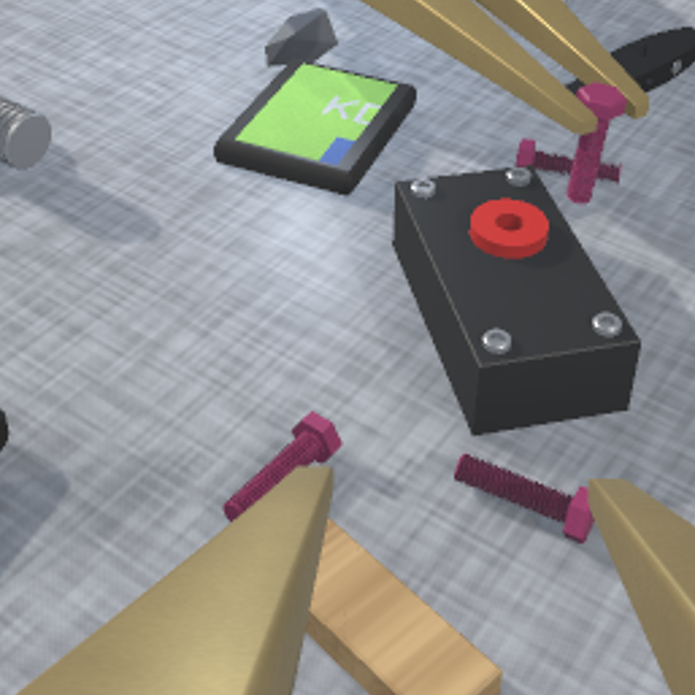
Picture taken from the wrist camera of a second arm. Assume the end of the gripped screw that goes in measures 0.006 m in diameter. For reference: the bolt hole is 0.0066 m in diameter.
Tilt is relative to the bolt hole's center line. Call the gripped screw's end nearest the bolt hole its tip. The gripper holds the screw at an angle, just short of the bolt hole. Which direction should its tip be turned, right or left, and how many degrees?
Right, 4 degrees
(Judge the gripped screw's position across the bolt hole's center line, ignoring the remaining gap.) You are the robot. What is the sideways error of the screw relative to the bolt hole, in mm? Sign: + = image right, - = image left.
+14.7 mm
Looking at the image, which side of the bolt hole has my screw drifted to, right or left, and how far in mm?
Right, 14.7 mm
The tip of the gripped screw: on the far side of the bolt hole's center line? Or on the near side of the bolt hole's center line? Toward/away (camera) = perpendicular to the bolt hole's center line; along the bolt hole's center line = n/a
Far side
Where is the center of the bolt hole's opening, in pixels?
x=509, y=222
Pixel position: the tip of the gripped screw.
x=578, y=197
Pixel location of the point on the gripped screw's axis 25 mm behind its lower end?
x=600, y=102
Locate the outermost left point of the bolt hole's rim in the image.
x=495, y=220
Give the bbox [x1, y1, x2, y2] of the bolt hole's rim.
[495, 213, 524, 230]
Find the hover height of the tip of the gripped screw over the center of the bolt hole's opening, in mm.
4.3 mm
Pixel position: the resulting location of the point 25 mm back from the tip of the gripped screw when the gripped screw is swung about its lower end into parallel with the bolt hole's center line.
x=591, y=104
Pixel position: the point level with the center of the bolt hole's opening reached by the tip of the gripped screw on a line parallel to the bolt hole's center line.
x=576, y=212
